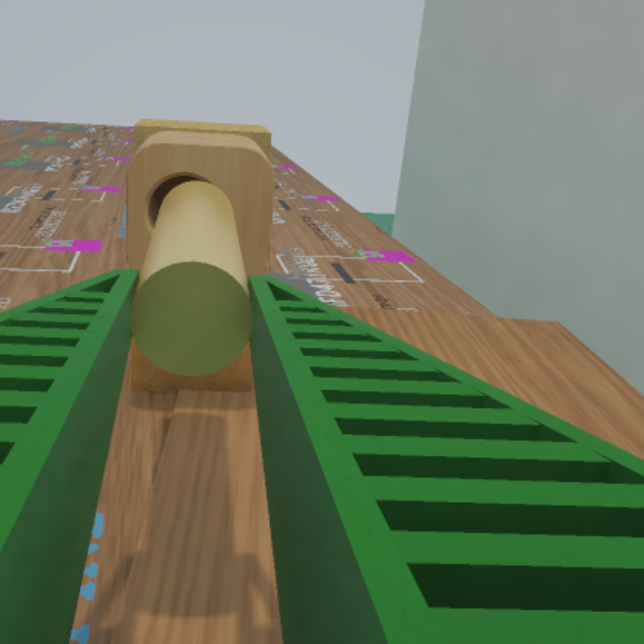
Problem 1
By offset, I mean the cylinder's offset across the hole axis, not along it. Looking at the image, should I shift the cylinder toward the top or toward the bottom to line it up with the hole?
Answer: Shift it toward the bottom of the image.

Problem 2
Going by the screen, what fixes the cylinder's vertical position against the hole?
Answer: Bring it lower

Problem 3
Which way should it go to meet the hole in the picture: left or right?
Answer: Left
